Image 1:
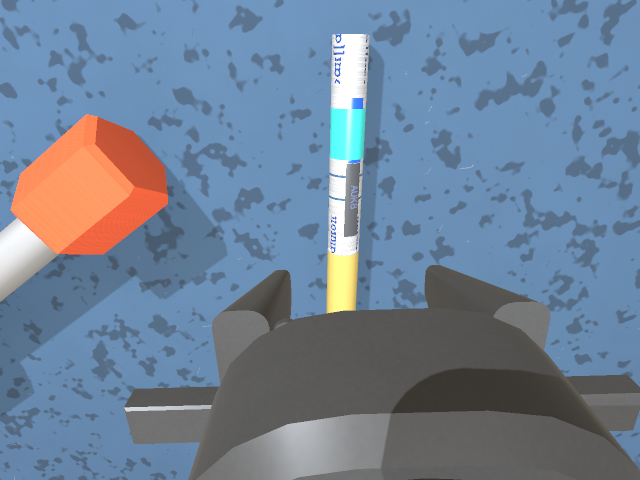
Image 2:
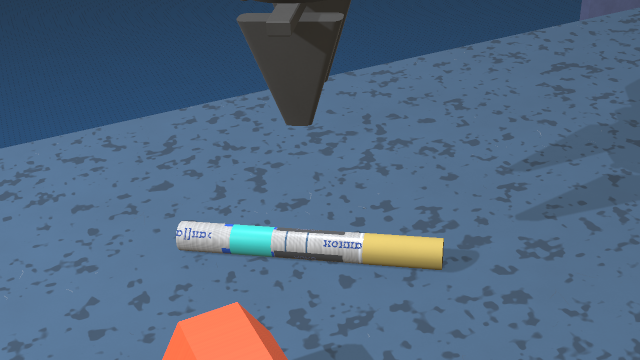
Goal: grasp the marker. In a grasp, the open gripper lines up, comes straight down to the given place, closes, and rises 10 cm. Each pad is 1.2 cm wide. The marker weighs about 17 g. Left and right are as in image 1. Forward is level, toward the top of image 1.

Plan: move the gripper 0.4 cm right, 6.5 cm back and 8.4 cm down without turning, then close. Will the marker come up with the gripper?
Yes

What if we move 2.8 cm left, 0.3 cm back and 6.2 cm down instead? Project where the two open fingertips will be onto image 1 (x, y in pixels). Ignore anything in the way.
[237, 225] and [330, 221]

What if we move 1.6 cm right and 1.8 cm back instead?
[340, 332] and [467, 328]

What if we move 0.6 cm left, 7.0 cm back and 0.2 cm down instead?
[280, 444] and [390, 441]

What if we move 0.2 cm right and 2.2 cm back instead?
[299, 342] and [425, 338]

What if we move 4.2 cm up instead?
[279, 377] and [469, 371]

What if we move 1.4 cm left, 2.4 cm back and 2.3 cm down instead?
[260, 310] and [369, 307]

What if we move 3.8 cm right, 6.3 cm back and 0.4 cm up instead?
[400, 443] and [515, 440]
